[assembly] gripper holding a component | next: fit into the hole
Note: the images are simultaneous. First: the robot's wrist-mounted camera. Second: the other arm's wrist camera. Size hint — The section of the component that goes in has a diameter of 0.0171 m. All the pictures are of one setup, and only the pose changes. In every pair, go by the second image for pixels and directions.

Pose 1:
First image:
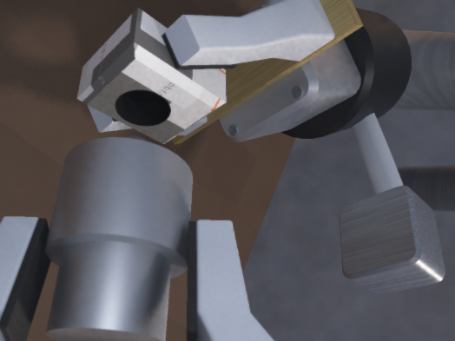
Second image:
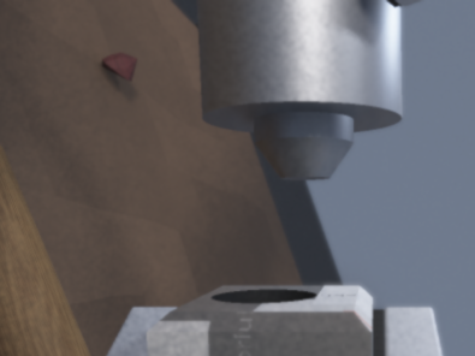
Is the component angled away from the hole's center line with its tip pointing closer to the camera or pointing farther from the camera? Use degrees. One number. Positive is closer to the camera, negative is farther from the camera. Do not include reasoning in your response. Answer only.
1
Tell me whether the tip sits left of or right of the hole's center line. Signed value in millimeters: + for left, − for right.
-7
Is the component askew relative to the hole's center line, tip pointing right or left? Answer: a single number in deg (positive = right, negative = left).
1
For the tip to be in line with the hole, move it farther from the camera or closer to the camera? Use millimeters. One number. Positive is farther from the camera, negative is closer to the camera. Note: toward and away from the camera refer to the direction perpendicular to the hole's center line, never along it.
-5
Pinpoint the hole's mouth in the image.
(264, 295)
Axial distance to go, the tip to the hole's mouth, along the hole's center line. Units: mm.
20 mm

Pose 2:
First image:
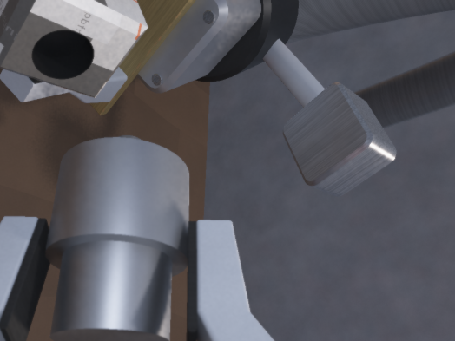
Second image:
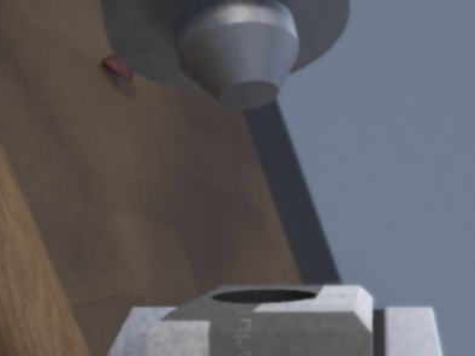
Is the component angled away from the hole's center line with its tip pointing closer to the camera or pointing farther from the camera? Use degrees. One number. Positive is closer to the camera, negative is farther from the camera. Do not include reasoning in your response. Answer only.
16
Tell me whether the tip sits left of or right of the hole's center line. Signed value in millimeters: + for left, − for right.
2
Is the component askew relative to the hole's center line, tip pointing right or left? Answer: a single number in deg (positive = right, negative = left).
11
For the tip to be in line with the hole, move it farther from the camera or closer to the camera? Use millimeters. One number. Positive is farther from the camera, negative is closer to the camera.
13
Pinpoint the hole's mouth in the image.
(264, 295)
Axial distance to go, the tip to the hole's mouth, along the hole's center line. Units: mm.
30 mm
